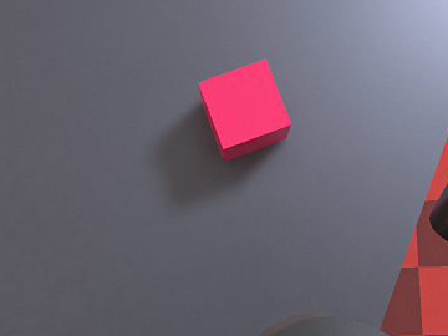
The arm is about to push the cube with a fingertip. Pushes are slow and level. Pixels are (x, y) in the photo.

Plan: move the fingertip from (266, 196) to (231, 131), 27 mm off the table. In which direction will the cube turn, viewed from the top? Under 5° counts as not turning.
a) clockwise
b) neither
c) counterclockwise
a
